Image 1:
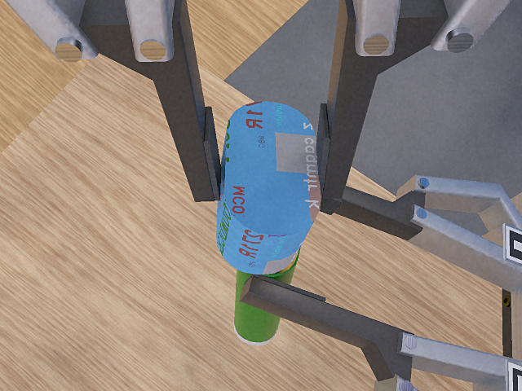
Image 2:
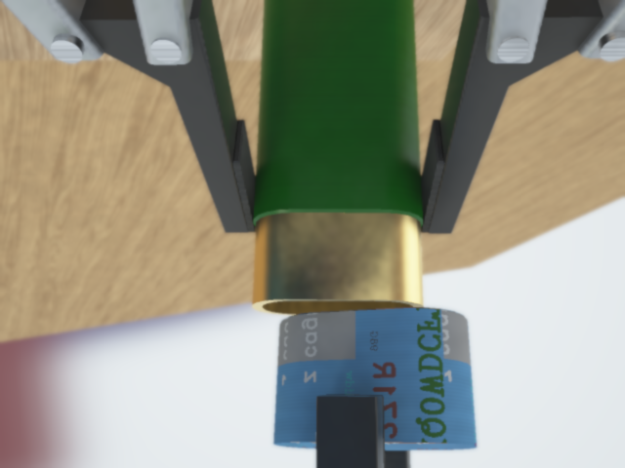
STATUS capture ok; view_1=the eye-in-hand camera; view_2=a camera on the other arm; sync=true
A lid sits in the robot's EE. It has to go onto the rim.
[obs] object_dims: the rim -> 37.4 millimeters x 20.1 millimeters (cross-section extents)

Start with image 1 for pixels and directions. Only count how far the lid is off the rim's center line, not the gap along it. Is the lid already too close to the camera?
Yes
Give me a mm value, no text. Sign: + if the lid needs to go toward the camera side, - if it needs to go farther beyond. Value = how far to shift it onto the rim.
-7
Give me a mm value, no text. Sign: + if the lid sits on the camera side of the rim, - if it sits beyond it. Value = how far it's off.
7
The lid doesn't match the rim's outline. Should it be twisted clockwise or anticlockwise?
clockwise
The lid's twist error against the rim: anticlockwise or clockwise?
The twist error is anticlockwise.
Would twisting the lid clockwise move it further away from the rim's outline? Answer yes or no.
No
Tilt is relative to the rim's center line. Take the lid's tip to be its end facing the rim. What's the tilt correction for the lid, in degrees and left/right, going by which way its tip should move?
6° right
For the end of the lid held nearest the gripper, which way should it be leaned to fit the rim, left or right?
left
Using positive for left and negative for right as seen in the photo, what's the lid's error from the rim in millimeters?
+6 mm
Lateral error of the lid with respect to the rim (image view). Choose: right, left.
Left
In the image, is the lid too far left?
Yes
